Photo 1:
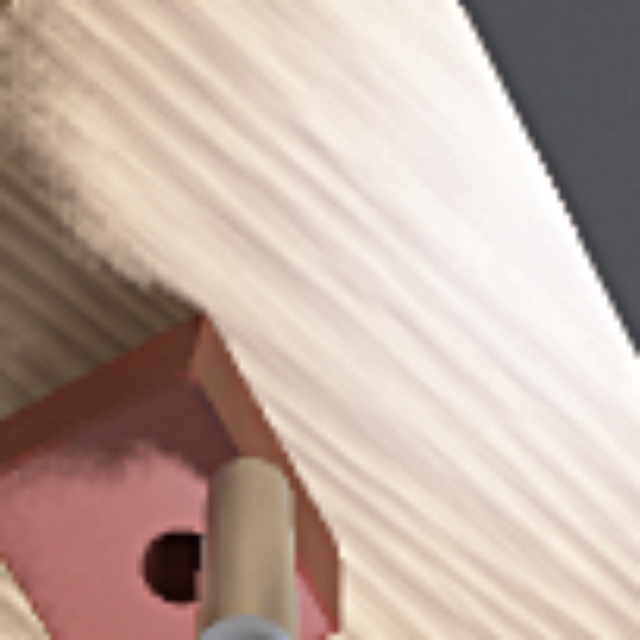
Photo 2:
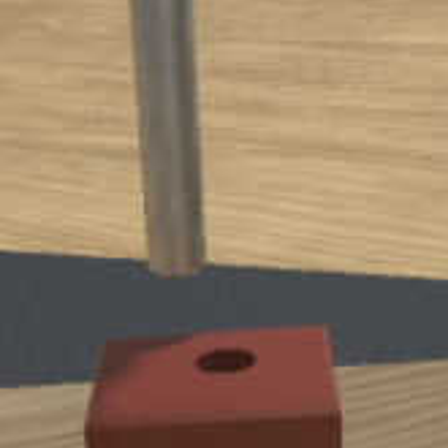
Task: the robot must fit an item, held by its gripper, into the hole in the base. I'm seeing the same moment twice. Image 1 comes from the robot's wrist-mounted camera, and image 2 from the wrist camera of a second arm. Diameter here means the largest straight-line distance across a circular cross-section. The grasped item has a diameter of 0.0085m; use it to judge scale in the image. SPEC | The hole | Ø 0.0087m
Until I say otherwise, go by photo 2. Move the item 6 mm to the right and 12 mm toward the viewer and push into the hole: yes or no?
Yes. It's already straight, so go ahead.
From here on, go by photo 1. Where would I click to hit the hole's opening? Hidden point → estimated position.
(181, 567)
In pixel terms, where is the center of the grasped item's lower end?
(248, 496)
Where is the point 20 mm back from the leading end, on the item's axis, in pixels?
(247, 570)
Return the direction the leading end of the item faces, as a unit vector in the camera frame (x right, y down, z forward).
[-0.04, -0.33, 0.94]
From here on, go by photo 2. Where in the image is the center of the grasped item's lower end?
(177, 269)
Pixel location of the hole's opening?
(225, 361)
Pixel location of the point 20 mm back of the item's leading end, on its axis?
(169, 127)
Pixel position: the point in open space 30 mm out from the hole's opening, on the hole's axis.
(212, 144)
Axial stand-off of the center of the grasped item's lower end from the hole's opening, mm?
9 mm
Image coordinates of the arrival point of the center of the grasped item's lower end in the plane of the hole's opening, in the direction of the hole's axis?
(182, 330)
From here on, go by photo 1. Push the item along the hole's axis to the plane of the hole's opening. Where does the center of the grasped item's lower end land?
(252, 466)
